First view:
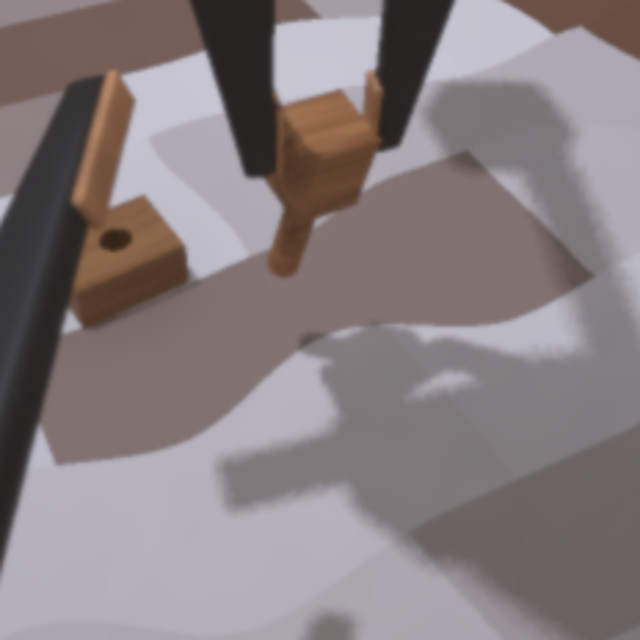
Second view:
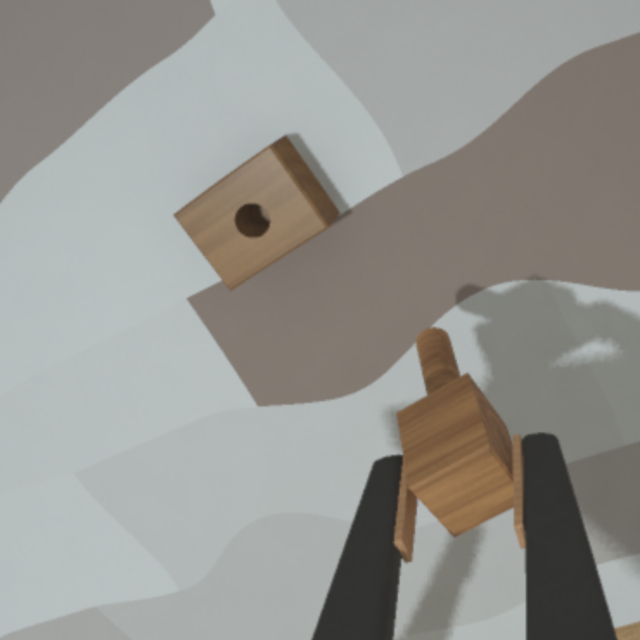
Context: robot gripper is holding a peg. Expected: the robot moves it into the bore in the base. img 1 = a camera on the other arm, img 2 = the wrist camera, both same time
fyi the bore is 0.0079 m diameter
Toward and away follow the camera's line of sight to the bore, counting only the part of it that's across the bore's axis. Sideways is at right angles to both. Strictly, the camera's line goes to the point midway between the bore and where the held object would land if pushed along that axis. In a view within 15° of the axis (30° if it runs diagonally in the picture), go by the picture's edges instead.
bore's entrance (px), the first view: [115, 239]
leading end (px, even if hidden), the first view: [281, 266]
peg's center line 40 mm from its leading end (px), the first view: [323, 142]
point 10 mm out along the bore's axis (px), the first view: [110, 207]
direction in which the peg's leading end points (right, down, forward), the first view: [-0.24, 0.66, 0.71]
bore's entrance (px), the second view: [252, 220]
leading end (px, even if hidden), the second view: [432, 340]
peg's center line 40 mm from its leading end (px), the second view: [465, 471]
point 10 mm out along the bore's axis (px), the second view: [238, 234]
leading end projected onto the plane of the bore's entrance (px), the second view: [436, 317]
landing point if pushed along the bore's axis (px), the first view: [282, 305]

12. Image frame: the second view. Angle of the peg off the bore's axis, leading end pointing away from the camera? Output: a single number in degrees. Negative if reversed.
-1

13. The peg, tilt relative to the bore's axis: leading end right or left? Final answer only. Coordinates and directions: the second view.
left

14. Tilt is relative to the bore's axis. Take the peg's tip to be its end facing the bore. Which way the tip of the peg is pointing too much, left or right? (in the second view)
It points too much to the left.

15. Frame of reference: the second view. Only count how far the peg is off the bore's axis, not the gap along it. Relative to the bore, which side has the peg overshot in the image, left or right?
Right

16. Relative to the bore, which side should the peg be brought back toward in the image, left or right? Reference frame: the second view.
Left
